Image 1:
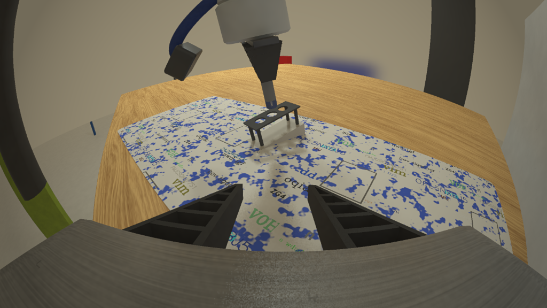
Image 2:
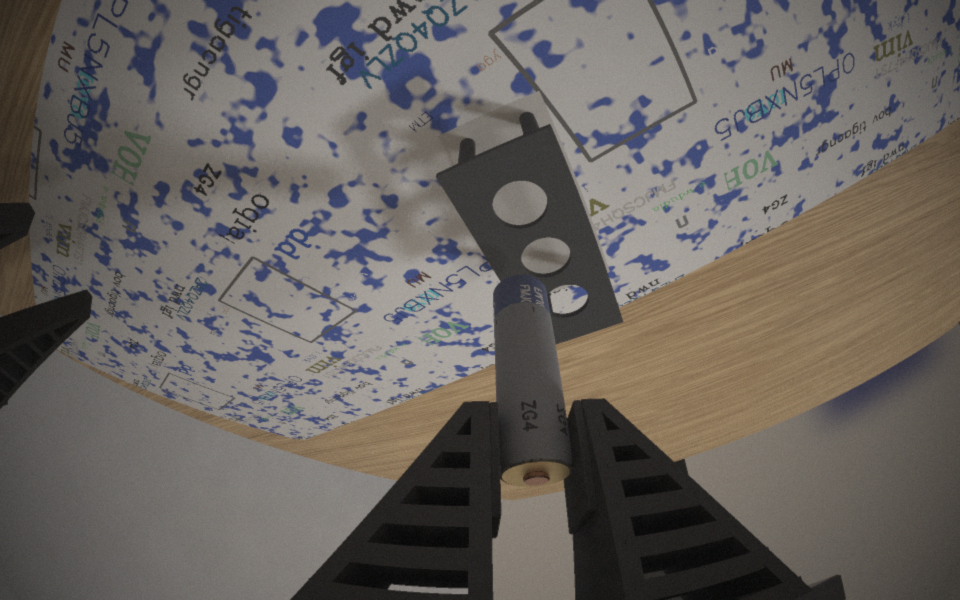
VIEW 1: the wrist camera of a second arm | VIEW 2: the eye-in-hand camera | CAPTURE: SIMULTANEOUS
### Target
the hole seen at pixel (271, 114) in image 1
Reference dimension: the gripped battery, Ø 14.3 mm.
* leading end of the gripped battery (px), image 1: (271, 106)
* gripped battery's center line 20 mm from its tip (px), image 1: (268, 92)
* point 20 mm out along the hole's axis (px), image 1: (268, 100)
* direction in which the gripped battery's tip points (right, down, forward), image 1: [0.18, 0.77, 0.61]
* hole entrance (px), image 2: (546, 258)
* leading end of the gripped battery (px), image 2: (519, 294)
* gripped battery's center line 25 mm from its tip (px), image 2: (527, 370)
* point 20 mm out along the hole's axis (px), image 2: (555, 306)
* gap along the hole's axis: 14 mm
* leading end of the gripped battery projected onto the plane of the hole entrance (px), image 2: (515, 261)
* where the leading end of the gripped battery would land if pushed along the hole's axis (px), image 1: (274, 116)
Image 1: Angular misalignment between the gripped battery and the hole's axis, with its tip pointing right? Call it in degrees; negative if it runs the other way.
0
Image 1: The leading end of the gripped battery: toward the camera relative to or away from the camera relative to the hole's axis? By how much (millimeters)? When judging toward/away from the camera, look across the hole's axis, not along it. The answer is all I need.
toward, 9 mm
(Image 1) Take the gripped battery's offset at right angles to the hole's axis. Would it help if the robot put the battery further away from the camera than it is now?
Yes
